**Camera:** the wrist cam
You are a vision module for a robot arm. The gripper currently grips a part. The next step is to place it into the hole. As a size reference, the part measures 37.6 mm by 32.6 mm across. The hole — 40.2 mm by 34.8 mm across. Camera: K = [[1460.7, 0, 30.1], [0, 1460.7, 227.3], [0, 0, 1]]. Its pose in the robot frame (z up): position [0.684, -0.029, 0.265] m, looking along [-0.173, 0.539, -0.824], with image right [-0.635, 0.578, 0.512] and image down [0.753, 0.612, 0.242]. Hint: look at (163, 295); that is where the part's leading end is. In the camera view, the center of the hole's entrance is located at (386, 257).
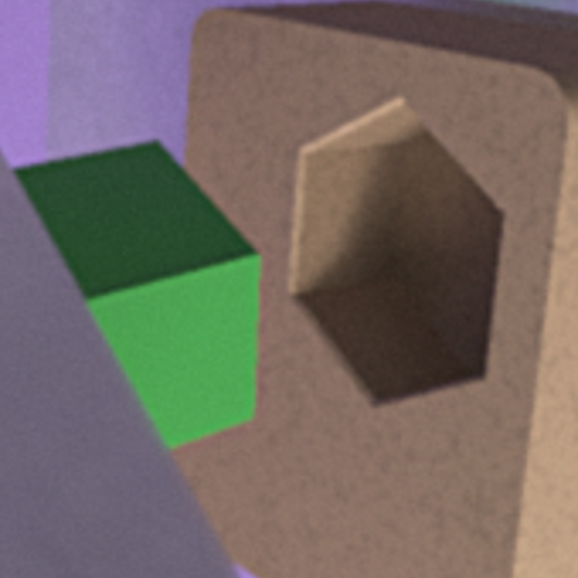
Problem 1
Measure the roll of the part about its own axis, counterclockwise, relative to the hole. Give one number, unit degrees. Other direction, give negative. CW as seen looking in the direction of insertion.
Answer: 0.0
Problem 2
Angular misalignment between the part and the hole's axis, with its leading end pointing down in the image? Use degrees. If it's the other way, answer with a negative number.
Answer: -4.3
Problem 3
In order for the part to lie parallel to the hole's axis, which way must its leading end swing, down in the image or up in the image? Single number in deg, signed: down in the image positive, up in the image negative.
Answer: 4.3
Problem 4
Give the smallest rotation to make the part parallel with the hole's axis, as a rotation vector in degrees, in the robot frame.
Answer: [4, 5, -2]
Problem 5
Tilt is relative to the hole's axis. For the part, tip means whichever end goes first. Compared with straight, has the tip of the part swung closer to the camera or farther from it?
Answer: farther
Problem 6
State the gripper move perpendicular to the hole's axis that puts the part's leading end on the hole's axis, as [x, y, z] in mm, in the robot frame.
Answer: [0.1, 0.1, -0.3]
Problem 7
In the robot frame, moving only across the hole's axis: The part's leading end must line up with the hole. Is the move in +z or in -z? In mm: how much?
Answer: 0 mm
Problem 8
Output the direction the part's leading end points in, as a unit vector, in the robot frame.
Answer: [-0.74, 0.66, -0.11]
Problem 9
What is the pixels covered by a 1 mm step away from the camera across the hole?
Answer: 5.5
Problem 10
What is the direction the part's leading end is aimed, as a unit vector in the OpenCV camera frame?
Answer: [0.80, -0.18, 0.58]
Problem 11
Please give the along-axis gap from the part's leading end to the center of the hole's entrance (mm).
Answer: 36
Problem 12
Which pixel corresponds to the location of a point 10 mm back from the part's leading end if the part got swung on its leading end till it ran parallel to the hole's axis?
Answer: (90, 308)
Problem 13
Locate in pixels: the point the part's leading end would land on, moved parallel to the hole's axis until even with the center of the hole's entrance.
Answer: (388, 256)
